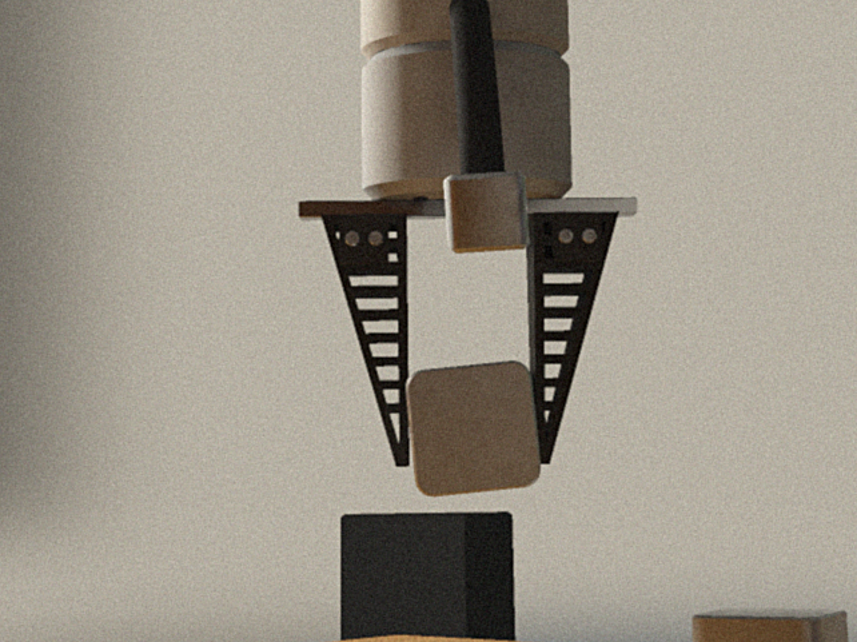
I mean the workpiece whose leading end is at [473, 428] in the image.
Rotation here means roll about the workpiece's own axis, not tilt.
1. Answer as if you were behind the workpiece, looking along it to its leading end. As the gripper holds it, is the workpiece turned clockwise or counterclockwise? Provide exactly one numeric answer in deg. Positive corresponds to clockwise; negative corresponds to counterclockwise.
5

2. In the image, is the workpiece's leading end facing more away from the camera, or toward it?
Toward

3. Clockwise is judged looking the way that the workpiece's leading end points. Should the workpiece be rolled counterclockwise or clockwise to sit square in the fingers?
Counterclockwise
